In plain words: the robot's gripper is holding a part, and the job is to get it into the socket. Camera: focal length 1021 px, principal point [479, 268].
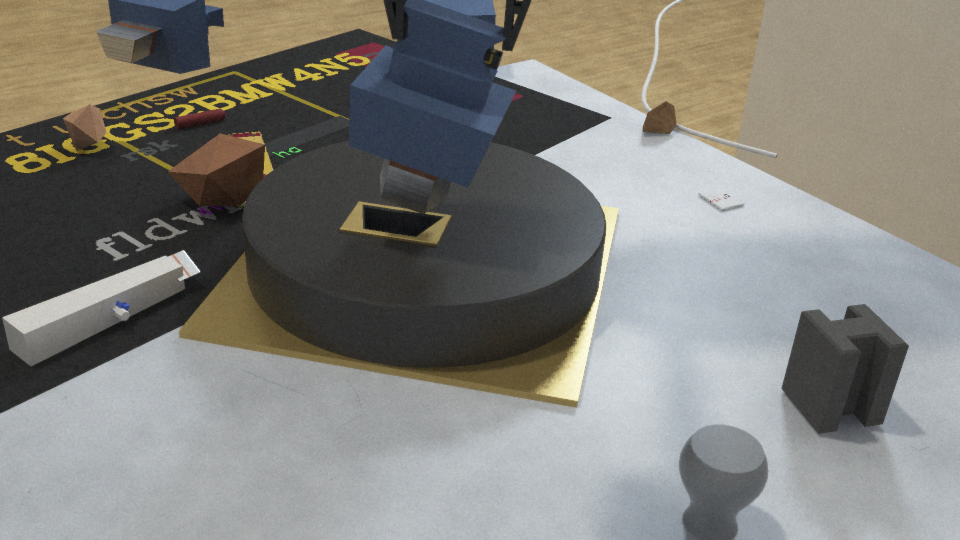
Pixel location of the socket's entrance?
[396, 221]

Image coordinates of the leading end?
[407, 198]

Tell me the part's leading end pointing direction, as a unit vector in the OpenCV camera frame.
[-0.26, 0.80, 0.54]

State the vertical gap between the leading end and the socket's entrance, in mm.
12 mm

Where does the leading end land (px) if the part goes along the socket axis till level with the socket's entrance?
[406, 222]

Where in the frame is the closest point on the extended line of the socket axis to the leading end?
[396, 197]

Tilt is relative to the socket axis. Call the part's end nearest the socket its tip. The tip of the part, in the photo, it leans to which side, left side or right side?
left

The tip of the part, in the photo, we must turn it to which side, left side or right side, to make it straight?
right

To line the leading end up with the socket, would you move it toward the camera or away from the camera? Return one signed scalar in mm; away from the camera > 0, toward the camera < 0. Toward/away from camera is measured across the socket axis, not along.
1

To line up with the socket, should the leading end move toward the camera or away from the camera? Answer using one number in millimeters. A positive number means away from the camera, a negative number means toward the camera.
1

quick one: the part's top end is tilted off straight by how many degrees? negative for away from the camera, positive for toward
+4°

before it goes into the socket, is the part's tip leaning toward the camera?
no
